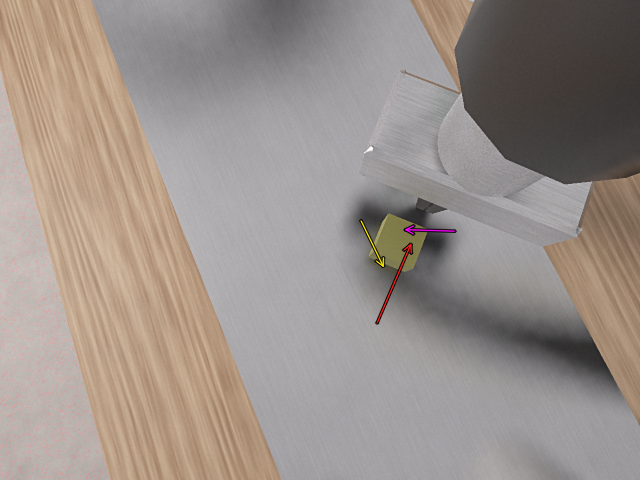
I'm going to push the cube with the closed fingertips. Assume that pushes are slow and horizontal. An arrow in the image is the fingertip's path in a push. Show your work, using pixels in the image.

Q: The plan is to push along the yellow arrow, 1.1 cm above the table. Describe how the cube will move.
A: Center of mass: (396, 243)
Path: (361, 220) to (383, 266)
Looking along the push, its line passes 1.5 cm right of the center of mass.
Pushing on the right turns it counterclockwise.
Answer: It slides, and turns counterclockwise by about 40° (seen from above).
